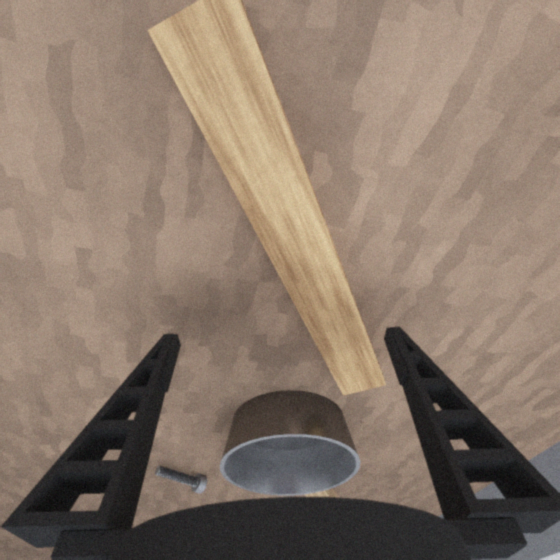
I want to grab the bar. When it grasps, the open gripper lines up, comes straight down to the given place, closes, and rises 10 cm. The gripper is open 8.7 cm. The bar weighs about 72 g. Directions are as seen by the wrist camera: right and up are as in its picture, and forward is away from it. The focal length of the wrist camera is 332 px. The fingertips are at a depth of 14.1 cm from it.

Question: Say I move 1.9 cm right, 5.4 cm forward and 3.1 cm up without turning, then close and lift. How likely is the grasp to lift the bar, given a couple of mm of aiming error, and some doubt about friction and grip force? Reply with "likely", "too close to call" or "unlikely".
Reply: too close to call

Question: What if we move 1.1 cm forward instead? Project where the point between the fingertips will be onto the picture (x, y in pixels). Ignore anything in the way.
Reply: [282, 332]

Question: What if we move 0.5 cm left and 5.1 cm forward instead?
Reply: [272, 321]
